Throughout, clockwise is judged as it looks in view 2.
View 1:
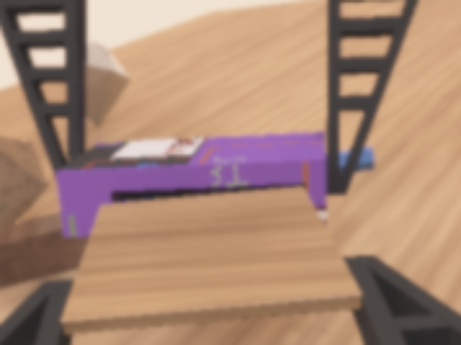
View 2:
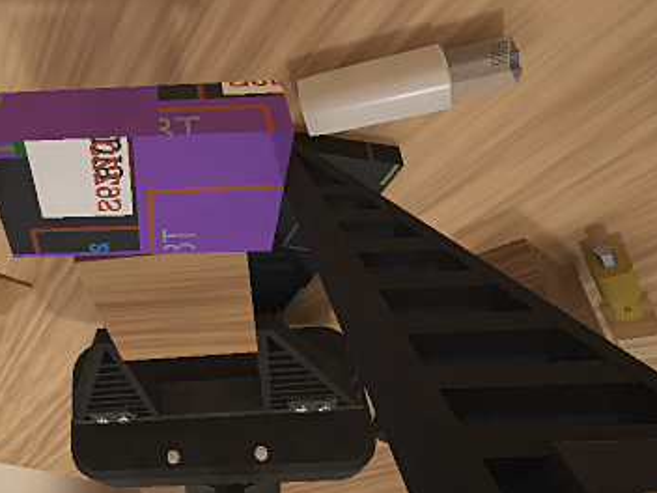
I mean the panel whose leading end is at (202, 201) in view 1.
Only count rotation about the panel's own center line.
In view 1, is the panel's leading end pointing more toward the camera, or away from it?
Away
